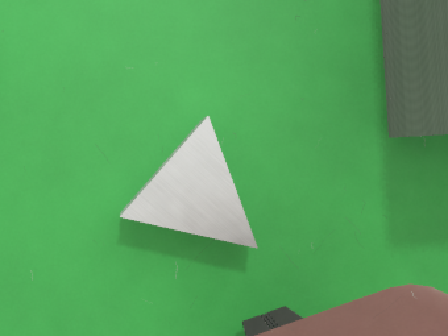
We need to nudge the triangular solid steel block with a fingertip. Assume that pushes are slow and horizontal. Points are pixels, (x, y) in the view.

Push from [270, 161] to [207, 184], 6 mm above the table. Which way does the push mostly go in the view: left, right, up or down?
left

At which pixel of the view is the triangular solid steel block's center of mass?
[192, 191]

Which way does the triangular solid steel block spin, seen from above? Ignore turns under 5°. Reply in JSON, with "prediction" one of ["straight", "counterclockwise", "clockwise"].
{"prediction": "straight"}
